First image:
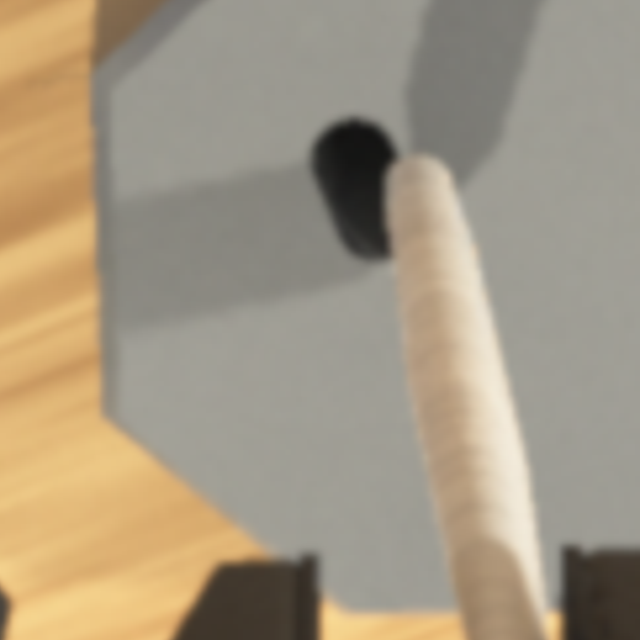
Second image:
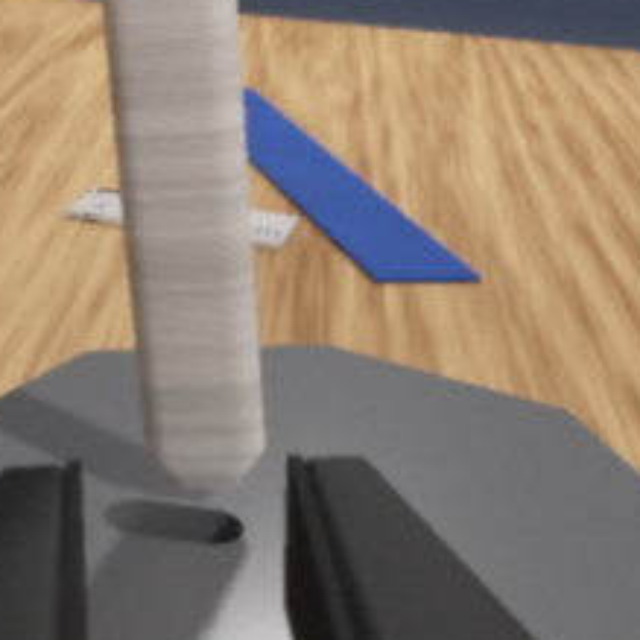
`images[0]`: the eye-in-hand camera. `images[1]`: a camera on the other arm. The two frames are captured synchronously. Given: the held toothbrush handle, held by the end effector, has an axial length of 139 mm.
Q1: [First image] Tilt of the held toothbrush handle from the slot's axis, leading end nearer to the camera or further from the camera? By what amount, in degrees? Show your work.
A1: If it were straight, the held toothbrush handle would be seen about 26° from end-on
It's seen about 17° from end-on
Its rear end leans 26 - 17 = 9° nearer to the camera, so its leading end points further from the camera
Answer: 9° further
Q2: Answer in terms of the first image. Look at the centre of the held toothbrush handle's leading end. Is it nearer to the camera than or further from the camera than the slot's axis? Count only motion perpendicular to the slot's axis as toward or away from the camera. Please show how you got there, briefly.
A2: The first image: leading end at [428, 211], slot at [366, 191]
The second image: leading end at [207, 480], slot at [174, 521]
Let g be the gap along the axis, d the offset away from the first image's camera, and s the offset to the right in the first image
s ≈ 5.6 mm
In the first image it looks 3.1 mm out along the axis: 0.42 g + 0.91 d - 0.03 s = 3.1
In the second image it looks 5.0 mm out along the axis: 0.88 g - 0.11 d + 0.45 s = 5.0
Solving: g = 3.1 mm, d = 2.2 mm
Answer: further
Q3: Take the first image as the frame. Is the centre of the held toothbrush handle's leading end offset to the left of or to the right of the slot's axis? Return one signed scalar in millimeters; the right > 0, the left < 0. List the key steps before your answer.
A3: Leading end at [428, 211], slot at [366, 191]
Gap along the axis ≈ 3.1 mm
Pushed straight in, it lands at [425, 198]
Its miss has a component of 56.0 px to the right
Scale that way ≈ 9.98 px/mm
Offset = 56.0 / 9.98 = 5.6 mm
Answer: +5.6
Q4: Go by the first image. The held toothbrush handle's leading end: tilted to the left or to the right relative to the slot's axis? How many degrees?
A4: 1° right
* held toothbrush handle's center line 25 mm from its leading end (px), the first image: [443, 292]
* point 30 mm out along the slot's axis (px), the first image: [394, 335]
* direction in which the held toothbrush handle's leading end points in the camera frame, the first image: [-0.03, -0.44, 0.90]
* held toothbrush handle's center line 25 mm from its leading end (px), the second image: [190, 274]
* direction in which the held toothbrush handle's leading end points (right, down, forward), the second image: [0.09, 0.90, 0.42]
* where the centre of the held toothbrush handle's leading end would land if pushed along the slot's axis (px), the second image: [204, 504]
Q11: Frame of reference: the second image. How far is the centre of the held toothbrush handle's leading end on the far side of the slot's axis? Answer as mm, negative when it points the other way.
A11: +5.0
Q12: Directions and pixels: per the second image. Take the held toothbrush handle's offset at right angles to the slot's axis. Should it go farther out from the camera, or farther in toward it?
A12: Farther in toward the camera, 5.0 mm.
